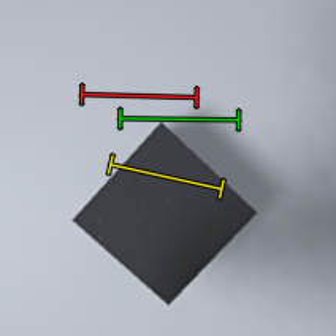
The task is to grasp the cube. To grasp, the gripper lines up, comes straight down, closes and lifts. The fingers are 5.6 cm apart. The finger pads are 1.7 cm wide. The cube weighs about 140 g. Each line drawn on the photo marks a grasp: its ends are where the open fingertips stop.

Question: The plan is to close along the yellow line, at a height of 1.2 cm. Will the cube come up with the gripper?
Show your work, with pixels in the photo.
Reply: Open fingertips: [110, 164] and [221, 189]
Way in: a finger hits the cube at [236, 192].
Answer: No.
